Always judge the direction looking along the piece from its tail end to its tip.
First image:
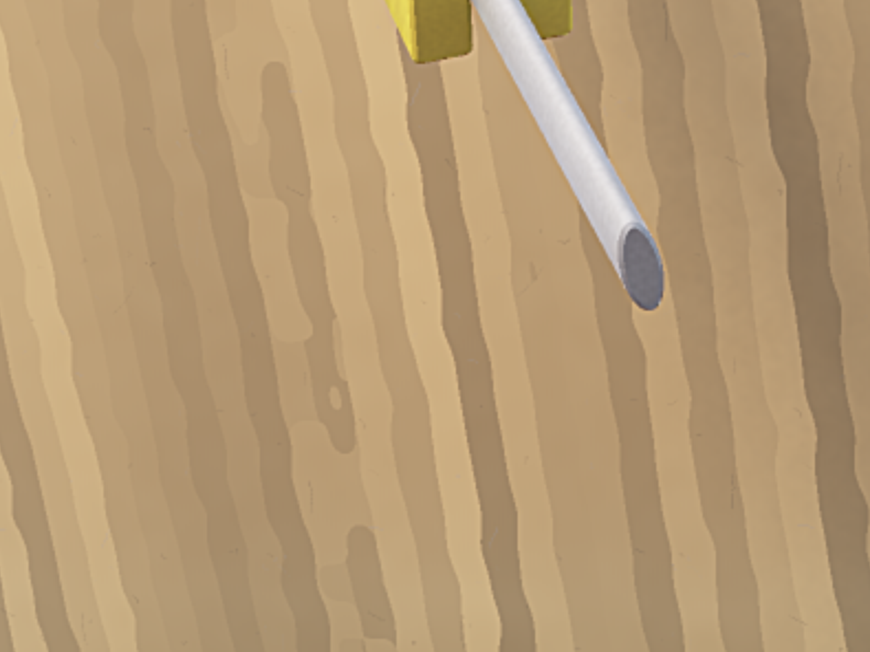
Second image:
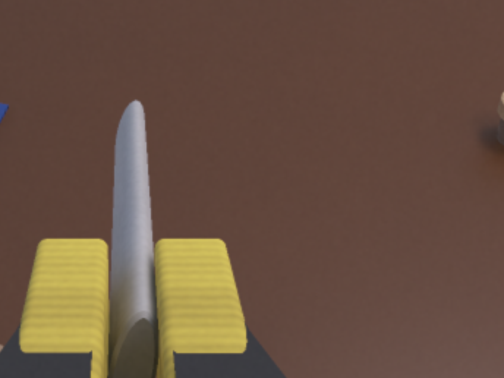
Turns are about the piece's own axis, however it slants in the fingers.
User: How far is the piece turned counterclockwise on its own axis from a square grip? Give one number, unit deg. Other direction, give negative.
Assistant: -11.5

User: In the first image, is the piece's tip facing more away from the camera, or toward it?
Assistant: toward

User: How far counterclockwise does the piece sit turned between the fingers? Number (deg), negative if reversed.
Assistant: -11.5
